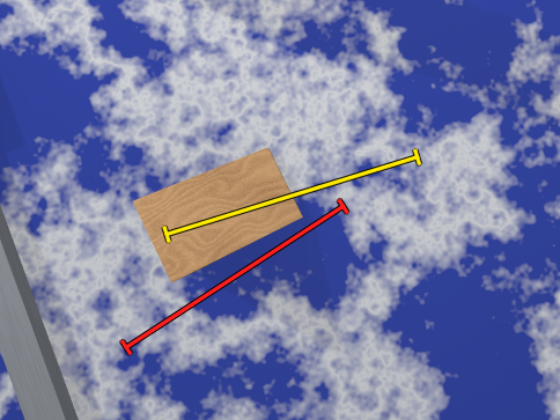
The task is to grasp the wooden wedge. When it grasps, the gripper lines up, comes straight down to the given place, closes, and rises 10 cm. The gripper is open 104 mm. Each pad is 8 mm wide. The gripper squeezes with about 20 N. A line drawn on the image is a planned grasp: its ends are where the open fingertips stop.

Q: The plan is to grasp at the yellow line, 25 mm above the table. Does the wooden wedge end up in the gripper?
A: No.
